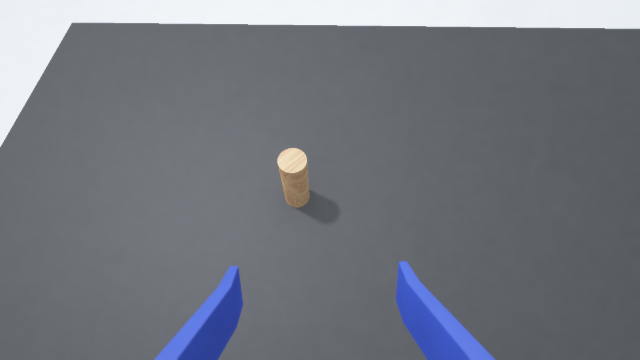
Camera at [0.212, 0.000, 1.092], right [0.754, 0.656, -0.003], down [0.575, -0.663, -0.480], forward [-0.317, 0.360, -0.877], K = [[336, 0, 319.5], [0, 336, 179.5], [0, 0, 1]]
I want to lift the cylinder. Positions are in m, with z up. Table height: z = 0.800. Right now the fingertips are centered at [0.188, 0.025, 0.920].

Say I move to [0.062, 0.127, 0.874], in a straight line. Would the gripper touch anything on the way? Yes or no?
No

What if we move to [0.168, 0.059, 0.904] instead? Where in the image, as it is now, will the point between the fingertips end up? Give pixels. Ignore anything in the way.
[330, 222]

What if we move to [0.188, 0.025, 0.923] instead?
[319, 282]

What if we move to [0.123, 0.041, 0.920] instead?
[250, 186]

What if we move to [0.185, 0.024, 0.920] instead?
[313, 280]

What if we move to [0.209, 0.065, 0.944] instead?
[410, 235]

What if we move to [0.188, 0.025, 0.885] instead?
[319, 296]

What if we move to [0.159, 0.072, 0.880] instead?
[332, 213]
